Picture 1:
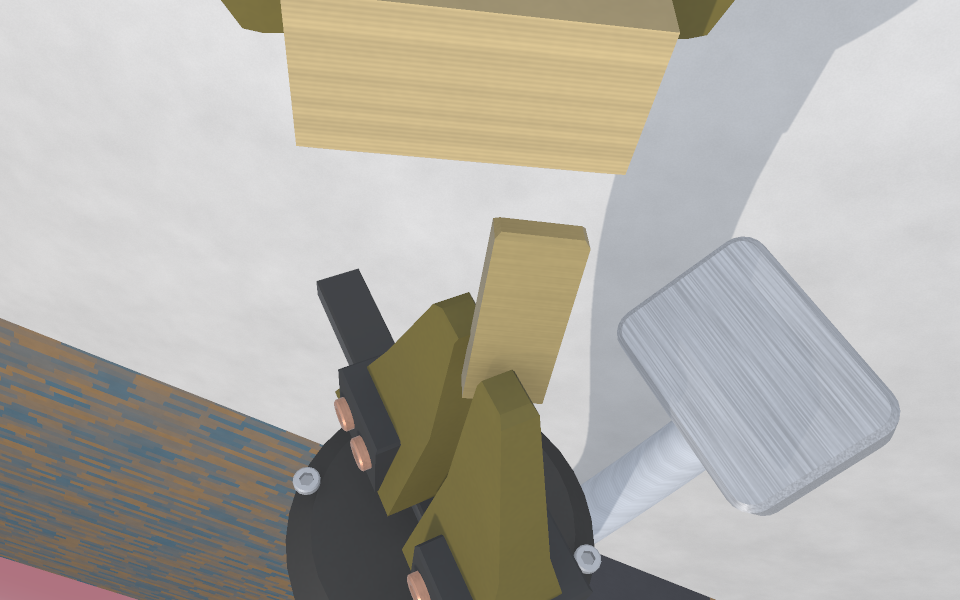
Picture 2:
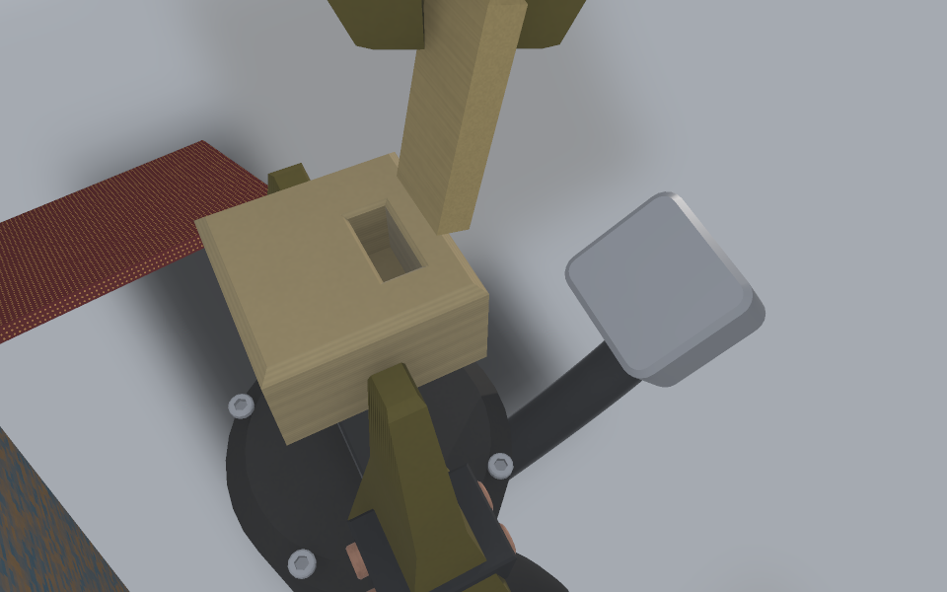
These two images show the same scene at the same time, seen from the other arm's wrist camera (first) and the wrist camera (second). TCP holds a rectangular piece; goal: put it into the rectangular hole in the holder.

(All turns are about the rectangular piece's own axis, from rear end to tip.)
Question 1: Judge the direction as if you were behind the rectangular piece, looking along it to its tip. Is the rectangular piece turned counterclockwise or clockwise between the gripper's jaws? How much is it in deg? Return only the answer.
27° counterclockwise
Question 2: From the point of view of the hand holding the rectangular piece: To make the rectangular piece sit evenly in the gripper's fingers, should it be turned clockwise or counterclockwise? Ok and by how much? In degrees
27° clockwise
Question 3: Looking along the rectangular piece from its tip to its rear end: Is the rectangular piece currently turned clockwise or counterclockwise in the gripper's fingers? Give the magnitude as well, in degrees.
27° clockwise
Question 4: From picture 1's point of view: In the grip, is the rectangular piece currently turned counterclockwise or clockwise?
clockwise
